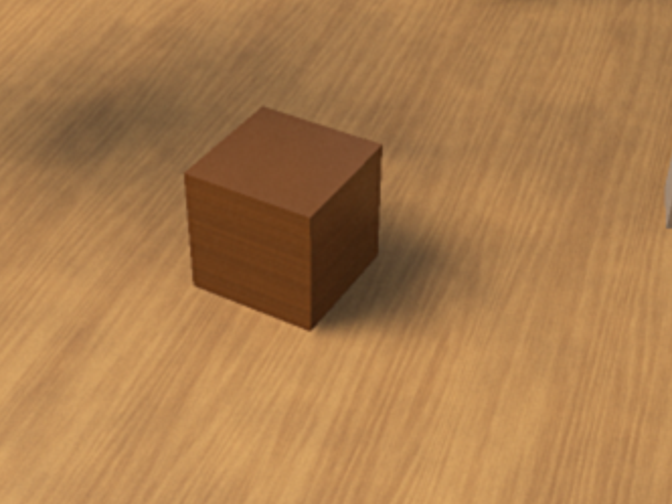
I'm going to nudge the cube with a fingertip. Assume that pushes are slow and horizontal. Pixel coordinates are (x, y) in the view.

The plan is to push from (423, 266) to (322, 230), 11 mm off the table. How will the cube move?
It slides, and turns counterclockwise by about 35° (seen from above).
